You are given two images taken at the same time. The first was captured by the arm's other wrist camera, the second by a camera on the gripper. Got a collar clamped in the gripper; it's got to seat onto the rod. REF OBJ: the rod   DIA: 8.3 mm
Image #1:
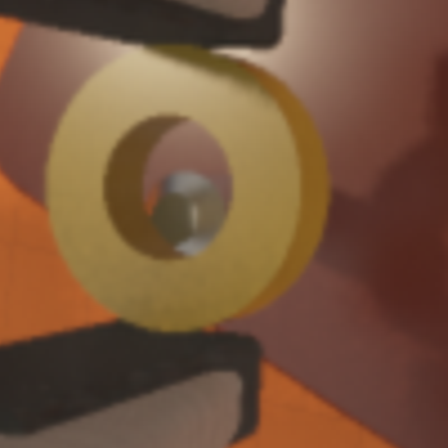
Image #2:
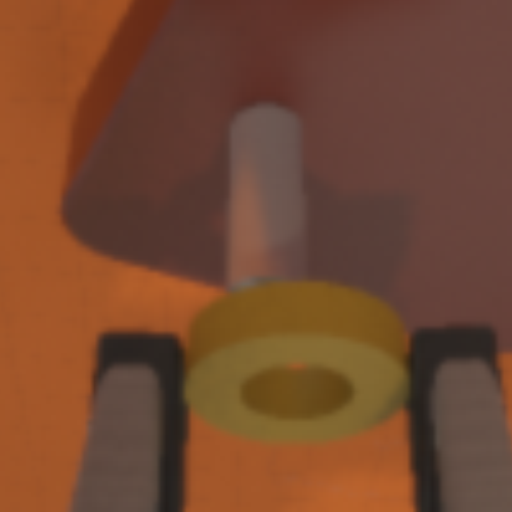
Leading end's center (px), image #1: (203, 187)
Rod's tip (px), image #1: (174, 219)
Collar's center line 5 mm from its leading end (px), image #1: (176, 187)
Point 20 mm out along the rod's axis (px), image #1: (45, 227)
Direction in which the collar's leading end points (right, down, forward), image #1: [0.35, -0.02, 0.94]
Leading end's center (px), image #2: (296, 339)
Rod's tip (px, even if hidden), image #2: (266, 312)
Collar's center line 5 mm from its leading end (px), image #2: (296, 379)
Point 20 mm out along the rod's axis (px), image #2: (266, 480)
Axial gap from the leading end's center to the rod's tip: 1.4 mm
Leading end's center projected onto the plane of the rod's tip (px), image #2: (295, 328)
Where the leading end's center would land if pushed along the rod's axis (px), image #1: (210, 187)
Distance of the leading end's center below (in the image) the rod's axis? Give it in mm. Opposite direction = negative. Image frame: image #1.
-2.6
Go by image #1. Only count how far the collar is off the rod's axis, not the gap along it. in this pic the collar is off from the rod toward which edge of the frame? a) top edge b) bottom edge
a
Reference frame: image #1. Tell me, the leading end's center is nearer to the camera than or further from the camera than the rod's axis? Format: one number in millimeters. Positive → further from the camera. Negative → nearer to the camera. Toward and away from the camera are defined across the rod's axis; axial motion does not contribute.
-3.6
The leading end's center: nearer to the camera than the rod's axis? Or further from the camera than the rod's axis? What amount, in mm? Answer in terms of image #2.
Further, 3.3 mm
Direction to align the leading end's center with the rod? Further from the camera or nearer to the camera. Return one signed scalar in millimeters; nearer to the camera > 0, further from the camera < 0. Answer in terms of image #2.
3.3
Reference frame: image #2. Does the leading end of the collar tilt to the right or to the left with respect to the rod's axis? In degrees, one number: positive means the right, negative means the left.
0
